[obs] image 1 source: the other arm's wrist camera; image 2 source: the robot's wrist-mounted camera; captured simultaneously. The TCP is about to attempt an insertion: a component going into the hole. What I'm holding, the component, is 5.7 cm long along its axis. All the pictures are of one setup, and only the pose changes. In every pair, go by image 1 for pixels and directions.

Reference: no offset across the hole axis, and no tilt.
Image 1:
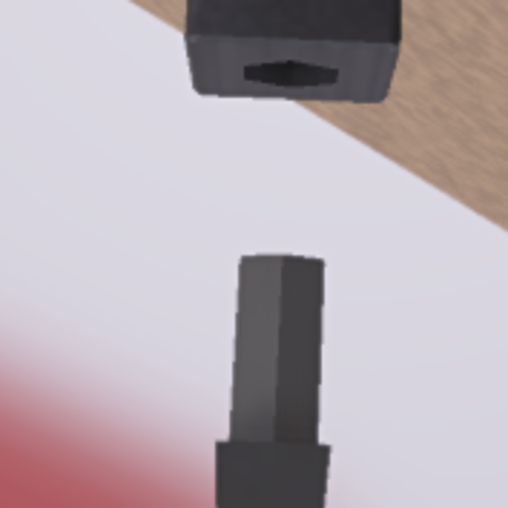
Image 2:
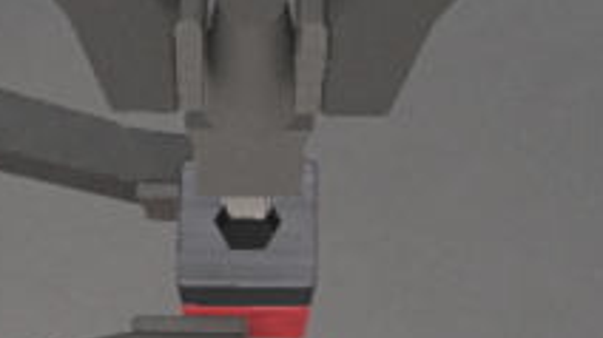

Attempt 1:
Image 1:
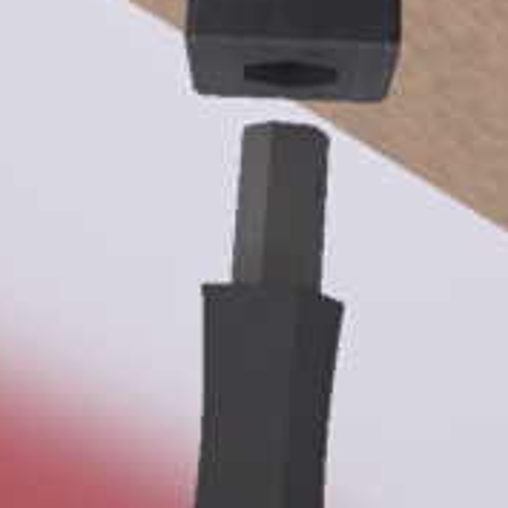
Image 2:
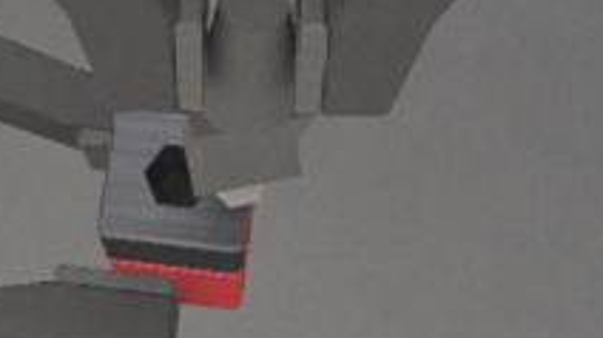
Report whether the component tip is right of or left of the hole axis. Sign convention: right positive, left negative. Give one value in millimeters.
-0.1

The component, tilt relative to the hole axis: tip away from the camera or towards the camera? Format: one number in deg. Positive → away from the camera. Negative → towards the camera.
-1

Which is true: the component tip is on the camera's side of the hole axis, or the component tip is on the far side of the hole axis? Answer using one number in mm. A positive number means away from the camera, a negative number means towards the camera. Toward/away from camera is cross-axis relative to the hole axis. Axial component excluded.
6.7

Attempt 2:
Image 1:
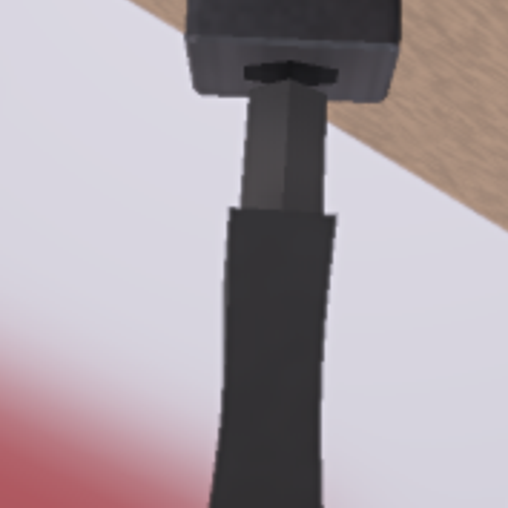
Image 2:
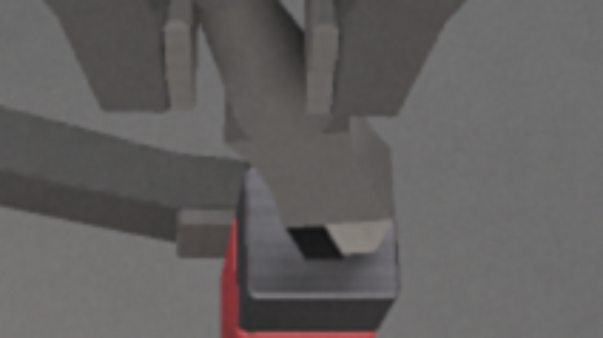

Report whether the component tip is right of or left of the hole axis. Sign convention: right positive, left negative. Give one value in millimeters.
-0.2

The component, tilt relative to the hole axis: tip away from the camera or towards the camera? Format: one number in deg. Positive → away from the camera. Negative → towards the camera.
19

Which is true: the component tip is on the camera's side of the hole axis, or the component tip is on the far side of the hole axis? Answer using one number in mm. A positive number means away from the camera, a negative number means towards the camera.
3.8

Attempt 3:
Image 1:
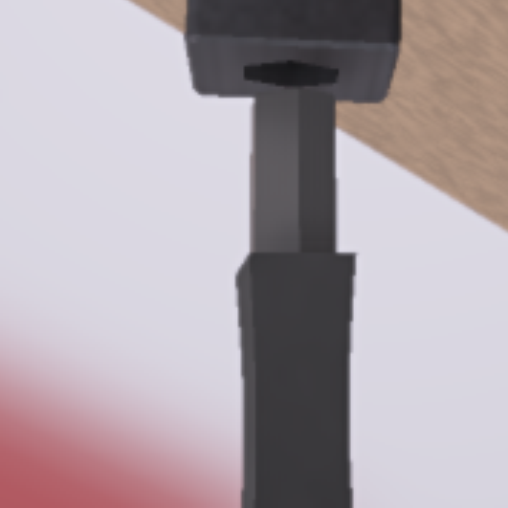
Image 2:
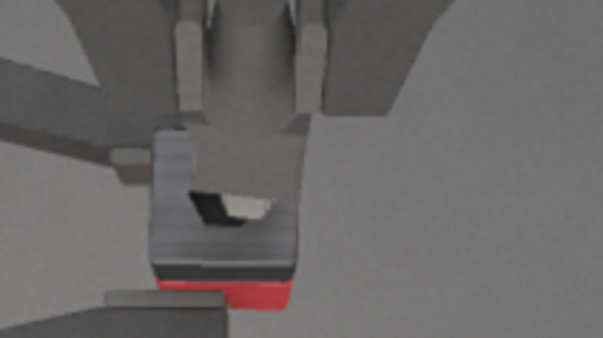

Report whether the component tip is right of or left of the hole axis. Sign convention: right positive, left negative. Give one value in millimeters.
0.2

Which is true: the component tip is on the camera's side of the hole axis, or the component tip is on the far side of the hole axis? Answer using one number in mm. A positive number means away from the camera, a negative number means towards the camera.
2.6

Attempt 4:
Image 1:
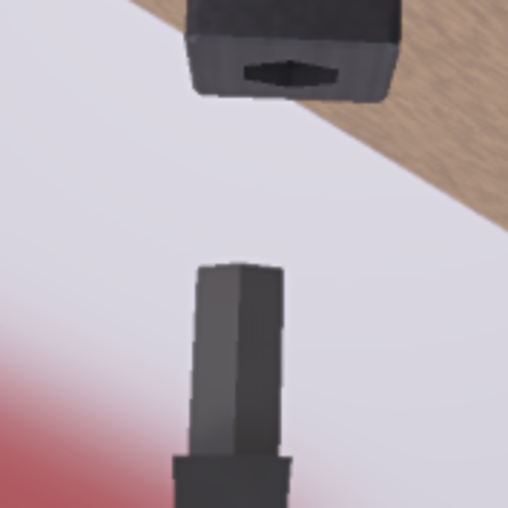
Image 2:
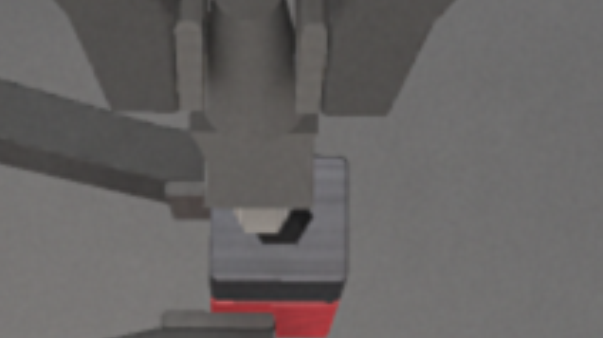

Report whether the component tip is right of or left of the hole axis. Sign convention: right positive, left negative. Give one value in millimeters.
-2.8

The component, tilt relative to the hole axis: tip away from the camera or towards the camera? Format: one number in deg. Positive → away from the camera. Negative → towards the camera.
2

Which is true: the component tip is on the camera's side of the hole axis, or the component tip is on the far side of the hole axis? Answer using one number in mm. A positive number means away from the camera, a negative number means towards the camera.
-2.3
